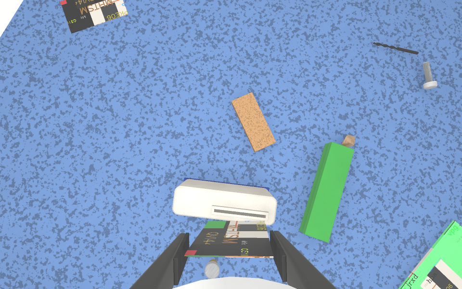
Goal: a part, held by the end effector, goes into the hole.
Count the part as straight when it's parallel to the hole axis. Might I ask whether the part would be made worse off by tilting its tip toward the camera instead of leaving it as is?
No

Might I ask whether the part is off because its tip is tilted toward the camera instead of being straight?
No

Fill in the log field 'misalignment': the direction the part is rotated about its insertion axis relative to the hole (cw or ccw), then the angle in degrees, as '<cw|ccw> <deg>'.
ccw 8

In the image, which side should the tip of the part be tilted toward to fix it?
Left

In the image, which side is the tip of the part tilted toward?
Right

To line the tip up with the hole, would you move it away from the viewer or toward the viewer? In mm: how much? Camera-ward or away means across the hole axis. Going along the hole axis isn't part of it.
1.5 mm away

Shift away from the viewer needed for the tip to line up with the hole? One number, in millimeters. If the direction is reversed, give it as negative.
1.5
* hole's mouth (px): [240, 213]
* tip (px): [236, 221]
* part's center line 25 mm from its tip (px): [234, 228]
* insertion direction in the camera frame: [-0.01, 0.01, 1.00]
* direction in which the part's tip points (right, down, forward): [0.08, 0.08, 0.99]

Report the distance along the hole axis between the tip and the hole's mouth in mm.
Hard to tell from this far: probably 5 to 32 mm. A closer look would settle it.
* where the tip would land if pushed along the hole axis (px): [235, 212]
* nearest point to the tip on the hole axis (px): [241, 222]
